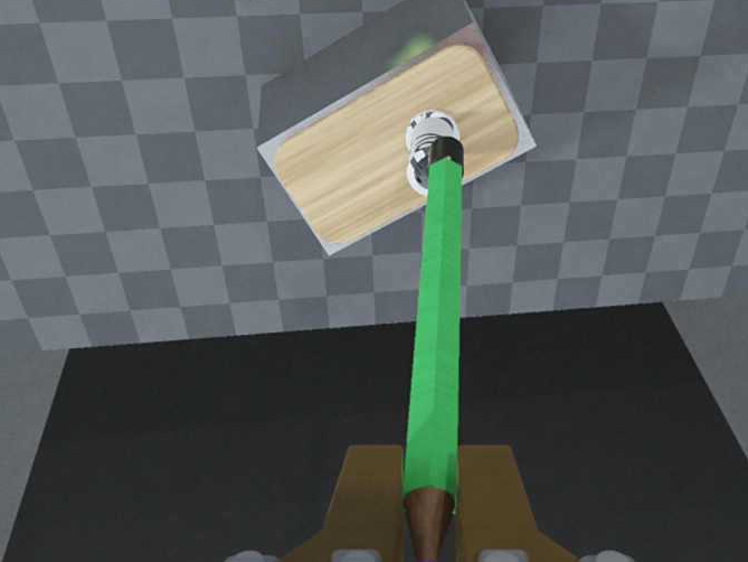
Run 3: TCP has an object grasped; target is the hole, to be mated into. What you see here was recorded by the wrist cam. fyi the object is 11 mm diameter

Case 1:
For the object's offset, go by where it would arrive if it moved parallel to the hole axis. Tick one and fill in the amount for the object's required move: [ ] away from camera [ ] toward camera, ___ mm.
Away from camera, 10 mm
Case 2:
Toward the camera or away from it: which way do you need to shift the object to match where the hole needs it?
Away
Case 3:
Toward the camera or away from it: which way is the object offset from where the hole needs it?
Toward
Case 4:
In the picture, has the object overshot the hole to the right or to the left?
It has overshot to the right.
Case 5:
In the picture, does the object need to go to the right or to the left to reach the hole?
It needs to go to the left.
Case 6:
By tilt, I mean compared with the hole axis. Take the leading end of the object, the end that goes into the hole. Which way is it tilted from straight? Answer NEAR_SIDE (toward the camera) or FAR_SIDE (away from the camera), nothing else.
NEAR_SIDE
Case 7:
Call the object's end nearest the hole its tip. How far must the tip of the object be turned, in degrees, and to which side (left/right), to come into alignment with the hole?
2 degrees, left
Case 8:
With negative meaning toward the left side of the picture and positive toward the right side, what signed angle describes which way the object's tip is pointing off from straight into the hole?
+2°
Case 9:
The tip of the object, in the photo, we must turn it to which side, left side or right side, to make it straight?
left
